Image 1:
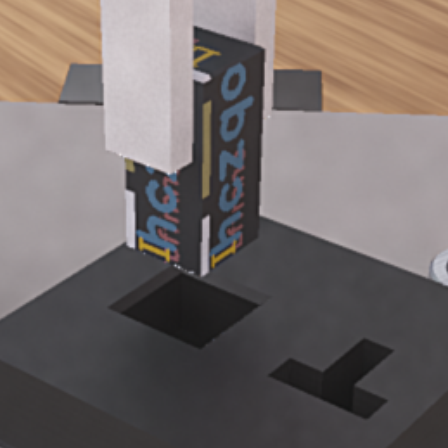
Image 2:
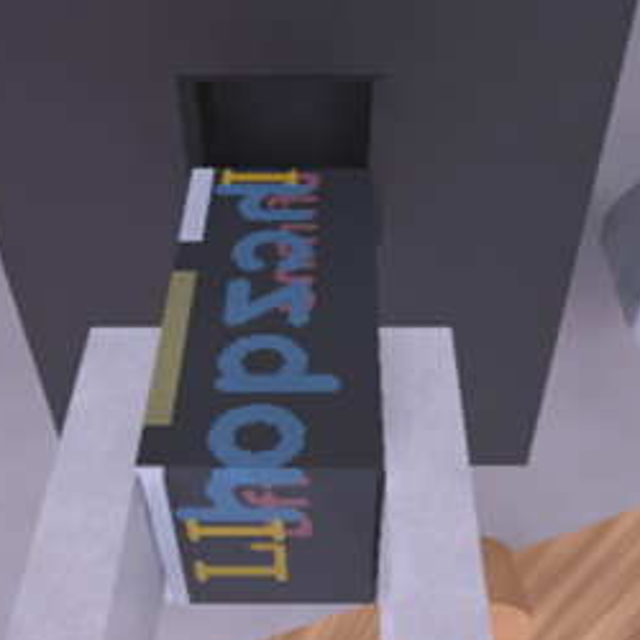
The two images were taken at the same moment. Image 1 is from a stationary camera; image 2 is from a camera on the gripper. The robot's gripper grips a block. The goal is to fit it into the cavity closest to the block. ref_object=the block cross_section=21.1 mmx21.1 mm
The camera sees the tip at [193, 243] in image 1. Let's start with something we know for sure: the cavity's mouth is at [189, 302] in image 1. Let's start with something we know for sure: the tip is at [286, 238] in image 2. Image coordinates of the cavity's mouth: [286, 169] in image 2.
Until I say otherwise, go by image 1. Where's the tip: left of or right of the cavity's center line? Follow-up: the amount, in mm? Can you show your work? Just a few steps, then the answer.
Tip at [193, 243], cavity at [189, 302]
Gap along the axis ≈ 15.5 mm
Pushed straight in, it lands at [192, 301]
Its miss has a component of 3.0 px right
Scale that way ≈ 4.33 px/mm
Offset = 3.0 / 4.33 = 0.7 mm
=> right, 0.7 mm

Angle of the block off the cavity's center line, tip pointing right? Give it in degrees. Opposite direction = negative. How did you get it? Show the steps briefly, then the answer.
Tip at [193, 243]
30 mm back along its center line: [193, 123]
If it were straight, that would be at [193, 123]
The difference has a component of 0.4 px right
At about 4.68 px/mm, that's 0.4 / 4.68 = 0.1 mm
Its back end leans asin(0.1 / 30) = 0° that way
=> 0

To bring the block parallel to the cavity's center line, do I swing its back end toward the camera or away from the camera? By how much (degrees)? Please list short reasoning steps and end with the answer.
Tip at [193, 243]
30 mm back along its center line: [193, 123]
If it were straight, that would be at [193, 123]
The difference has a component of 0.6 px toward the camera
At about 2.06 px/mm, that's 0.6 / 2.06 = 0.3 mm
Its back end leans asin(0.3 / 30) = 1° that way, so its tip points away from the camera
=> away, 1 degree
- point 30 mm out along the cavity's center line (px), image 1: [190, 187]
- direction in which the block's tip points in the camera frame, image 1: [0.00, 0.83, 0.55]
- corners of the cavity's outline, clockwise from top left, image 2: [192, 89], [373, 89], [368, 238], [210, 238]
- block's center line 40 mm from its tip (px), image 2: [269, 486]
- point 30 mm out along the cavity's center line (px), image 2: [277, 309]
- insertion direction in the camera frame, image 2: [0.00, -0.72, 0.69]
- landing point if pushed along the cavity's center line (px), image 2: [290, 171]
